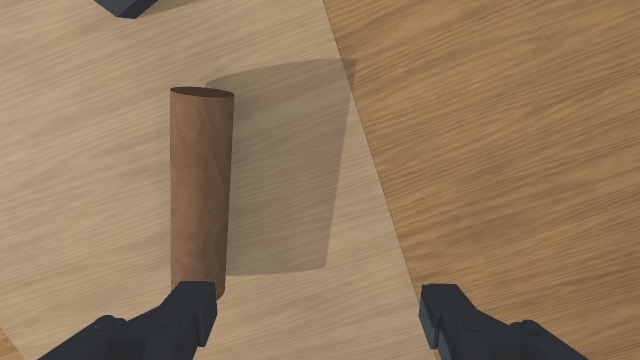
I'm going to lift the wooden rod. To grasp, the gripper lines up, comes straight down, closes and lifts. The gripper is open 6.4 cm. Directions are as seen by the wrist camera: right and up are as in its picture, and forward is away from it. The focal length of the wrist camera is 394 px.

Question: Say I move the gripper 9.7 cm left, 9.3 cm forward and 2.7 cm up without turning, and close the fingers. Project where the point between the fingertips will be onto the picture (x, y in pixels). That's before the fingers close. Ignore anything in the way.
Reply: [143, 198]

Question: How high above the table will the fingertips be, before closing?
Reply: 1.4 cm

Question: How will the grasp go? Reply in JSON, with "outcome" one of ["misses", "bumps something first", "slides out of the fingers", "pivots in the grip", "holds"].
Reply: {"outcome": "bumps something first"}
